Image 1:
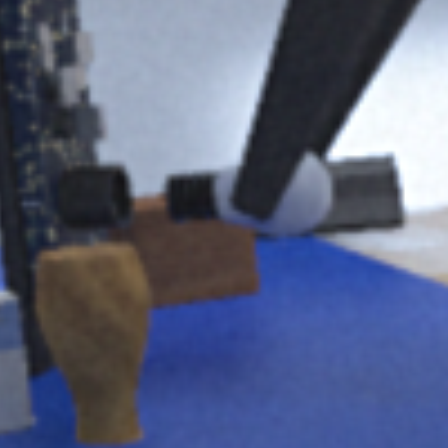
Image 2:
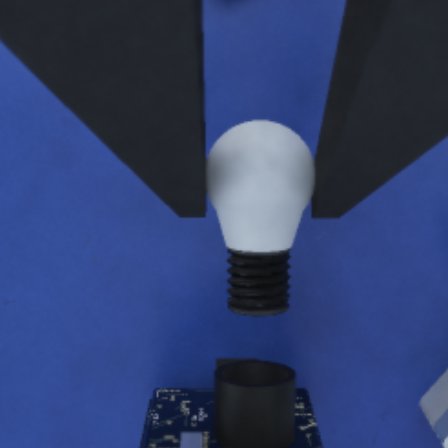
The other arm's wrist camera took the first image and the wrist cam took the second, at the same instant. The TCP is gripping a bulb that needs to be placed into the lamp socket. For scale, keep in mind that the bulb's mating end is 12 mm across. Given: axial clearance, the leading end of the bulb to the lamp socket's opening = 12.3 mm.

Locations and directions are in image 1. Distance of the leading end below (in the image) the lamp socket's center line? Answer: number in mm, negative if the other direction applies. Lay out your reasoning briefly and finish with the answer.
Leading end at (172, 198), lamp socket at (121, 195)
Gap along the axis ≈ 12.3 mm
Pushed straight in, it lands at (121, 202)
Its miss has a component of 6.7 px toward the bottom of the picture
Scale that way ≈ 4.24 px/mm
Offset = 6.7 / 4.24 = 1.6 mm
Answer: +1.6
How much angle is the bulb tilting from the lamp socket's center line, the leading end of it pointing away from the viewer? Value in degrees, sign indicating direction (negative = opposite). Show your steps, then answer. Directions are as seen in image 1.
If it were straight, the bulb would be seen about 71° from end-on
It's seen about 71° from end-on
Its rear end leans 71 - 71 = 0°
Answer: 0
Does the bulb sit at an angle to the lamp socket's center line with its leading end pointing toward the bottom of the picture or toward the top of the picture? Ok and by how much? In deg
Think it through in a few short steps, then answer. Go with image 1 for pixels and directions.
Leading end at (172, 198)
30 mm back along its center line: (306, 188)
If it were straight, that would be at (306, 189)
The difference has a component of 0.3 px toward the top of the picture
At about 4.61 px/mm, that's 0.3 / 4.61 = 0.1 mm
Its rear end leans asin(0.1 / 30) = 0° that way
Answer: 0 deg
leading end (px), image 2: (258, 308)
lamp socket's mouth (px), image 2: (254, 373)
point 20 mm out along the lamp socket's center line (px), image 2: (256, 269)
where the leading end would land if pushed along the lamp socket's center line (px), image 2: (257, 370)
